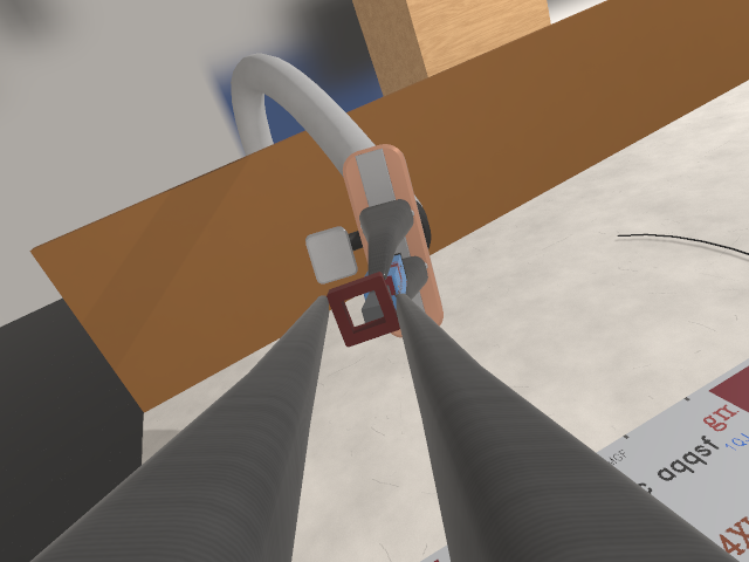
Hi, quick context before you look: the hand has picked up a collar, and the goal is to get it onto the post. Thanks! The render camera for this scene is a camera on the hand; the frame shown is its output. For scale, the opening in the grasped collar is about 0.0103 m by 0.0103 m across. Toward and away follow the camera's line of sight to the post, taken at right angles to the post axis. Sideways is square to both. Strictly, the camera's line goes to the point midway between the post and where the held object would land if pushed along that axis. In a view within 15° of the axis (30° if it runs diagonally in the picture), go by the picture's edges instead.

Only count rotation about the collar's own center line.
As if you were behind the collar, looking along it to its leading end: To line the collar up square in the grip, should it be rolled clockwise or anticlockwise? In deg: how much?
19° clockwise
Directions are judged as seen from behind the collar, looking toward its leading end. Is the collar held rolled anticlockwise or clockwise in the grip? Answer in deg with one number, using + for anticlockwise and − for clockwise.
19
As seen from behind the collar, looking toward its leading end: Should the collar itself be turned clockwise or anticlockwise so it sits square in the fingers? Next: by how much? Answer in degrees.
19° clockwise
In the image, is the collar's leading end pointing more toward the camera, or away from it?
away
